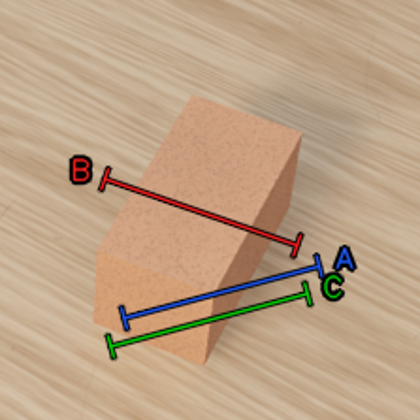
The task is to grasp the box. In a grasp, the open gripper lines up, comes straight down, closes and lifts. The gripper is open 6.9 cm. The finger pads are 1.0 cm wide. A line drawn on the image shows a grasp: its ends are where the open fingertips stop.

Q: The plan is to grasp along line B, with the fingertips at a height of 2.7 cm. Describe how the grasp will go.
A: It's held firmly, and lifts cleanly.
